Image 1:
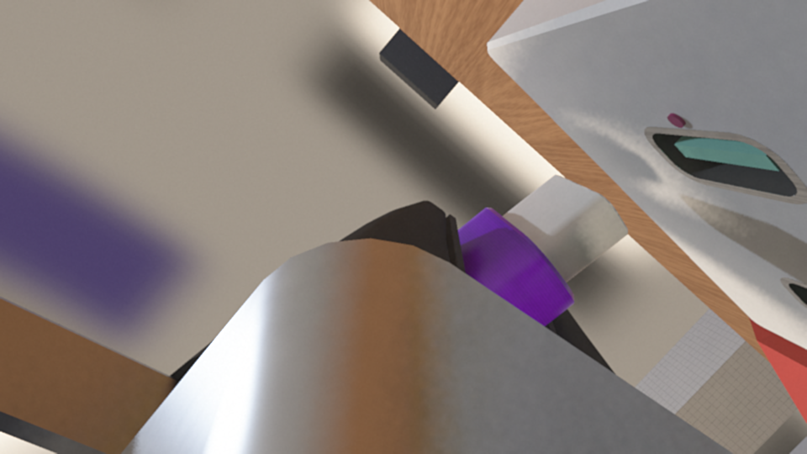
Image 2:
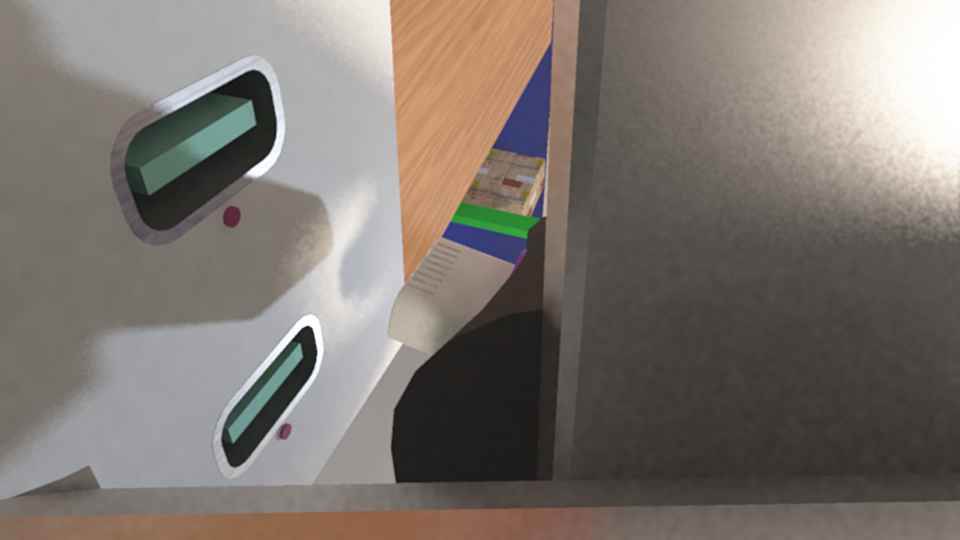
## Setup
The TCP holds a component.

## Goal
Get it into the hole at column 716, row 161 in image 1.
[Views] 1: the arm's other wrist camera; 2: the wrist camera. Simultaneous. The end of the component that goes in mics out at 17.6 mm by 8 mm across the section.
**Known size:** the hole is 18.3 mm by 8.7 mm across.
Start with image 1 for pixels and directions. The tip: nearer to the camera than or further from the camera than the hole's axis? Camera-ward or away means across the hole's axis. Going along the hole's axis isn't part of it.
further
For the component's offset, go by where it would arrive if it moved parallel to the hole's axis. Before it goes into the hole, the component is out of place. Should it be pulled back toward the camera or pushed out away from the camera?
Pulled back
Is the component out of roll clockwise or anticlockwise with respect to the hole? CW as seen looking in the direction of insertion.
clockwise
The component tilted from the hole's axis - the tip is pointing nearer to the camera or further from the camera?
further
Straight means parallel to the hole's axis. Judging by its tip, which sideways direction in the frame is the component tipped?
Right
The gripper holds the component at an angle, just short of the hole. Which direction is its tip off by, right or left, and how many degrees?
Right, 9 degrees
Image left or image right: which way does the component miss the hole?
Image left
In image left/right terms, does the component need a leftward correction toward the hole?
No
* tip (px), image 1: [589, 201]
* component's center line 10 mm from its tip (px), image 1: [537, 242]
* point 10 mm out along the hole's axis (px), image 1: [654, 228]
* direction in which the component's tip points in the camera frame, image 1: [0.78, -0.63, -0.06]
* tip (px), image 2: [415, 284]
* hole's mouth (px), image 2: [274, 392]
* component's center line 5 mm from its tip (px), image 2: [449, 297]
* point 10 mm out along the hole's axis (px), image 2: [351, 416]
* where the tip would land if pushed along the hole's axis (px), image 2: [357, 270]
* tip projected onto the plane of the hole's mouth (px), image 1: [628, 158]
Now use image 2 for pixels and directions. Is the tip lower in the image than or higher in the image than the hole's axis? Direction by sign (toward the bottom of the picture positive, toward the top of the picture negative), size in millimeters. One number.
-17.5
